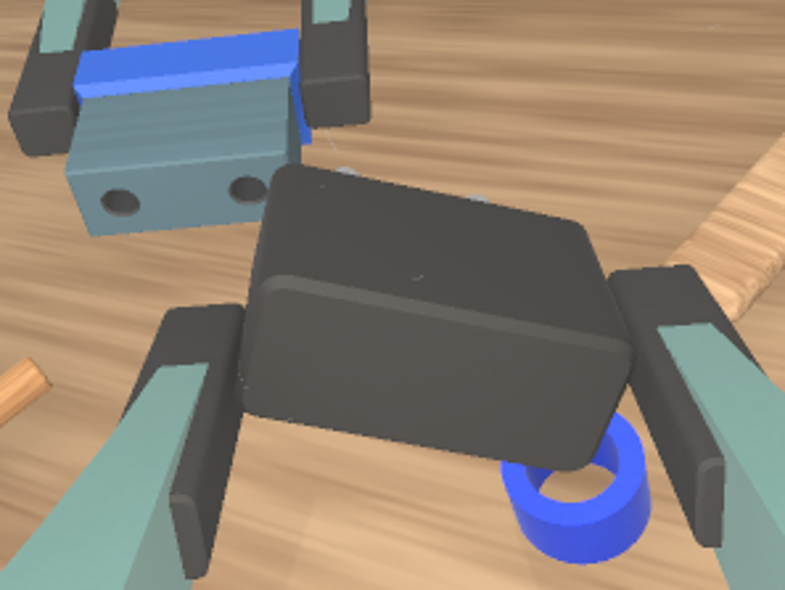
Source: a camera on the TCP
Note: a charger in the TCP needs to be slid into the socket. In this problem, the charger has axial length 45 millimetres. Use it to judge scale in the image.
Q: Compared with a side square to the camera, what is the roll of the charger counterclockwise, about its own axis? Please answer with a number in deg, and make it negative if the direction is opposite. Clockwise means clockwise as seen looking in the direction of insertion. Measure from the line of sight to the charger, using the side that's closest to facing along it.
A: -21
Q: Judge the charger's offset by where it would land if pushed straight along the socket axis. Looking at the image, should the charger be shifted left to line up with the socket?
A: Yes
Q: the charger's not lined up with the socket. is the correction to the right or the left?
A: to the left
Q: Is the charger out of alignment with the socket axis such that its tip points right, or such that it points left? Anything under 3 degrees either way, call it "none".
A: none
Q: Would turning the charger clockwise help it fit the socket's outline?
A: No.
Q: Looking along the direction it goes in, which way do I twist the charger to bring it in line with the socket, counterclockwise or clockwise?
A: Twist it 20° counterclockwise.
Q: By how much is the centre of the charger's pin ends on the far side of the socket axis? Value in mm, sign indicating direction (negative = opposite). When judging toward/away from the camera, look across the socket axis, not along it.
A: -4.5
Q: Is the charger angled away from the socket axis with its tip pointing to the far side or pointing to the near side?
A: Far side
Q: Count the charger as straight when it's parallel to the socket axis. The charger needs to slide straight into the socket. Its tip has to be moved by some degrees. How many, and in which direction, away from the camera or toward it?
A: 15 degrees, toward the camera.
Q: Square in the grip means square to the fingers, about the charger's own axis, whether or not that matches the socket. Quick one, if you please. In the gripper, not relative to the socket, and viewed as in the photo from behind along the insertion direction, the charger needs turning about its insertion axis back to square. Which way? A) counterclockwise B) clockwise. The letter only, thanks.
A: A
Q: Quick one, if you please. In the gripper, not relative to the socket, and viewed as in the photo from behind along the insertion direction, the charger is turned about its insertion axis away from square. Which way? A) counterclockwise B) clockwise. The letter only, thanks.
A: B
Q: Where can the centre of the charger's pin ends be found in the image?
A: (410, 192)
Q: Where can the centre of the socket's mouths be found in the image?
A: (184, 197)
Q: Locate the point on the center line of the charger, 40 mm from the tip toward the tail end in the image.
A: (430, 359)
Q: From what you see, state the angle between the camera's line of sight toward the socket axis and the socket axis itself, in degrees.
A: 43 degrees
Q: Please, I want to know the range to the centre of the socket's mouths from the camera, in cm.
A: 15.3 cm
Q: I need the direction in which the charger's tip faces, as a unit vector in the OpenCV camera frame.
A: [0.01, -0.52, 0.86]
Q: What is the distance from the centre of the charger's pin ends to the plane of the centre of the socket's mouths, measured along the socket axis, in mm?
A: 2.4 mm
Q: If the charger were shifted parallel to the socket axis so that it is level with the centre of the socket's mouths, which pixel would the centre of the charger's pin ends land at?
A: (409, 181)
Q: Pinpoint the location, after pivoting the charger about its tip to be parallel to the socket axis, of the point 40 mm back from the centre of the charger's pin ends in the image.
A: (429, 426)
